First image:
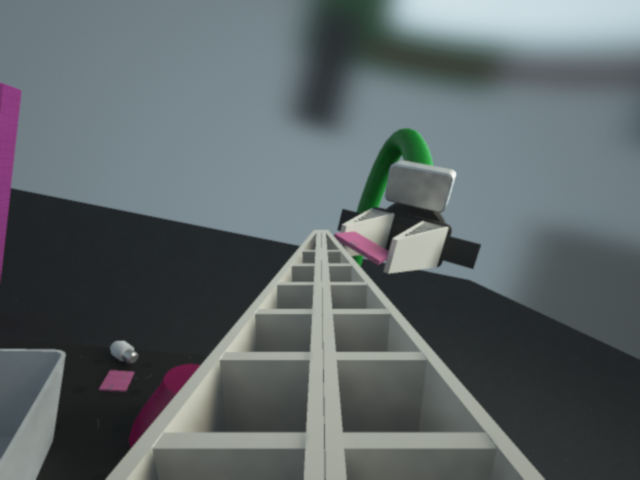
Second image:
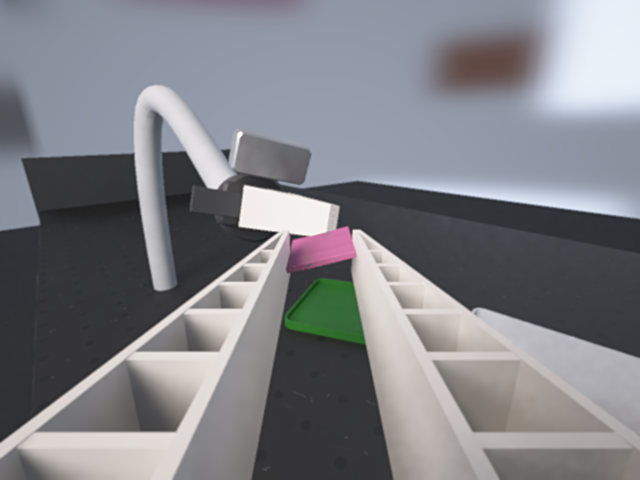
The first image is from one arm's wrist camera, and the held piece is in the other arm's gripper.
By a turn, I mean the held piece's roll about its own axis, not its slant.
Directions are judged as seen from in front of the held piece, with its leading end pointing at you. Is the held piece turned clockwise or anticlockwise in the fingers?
clockwise

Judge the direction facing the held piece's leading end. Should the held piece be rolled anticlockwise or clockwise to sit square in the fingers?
anticlockwise

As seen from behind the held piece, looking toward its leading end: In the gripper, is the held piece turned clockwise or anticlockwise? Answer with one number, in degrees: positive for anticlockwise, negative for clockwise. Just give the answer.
14.5

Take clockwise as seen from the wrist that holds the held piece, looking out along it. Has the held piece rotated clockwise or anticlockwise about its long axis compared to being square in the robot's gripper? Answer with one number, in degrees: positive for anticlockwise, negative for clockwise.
14.5
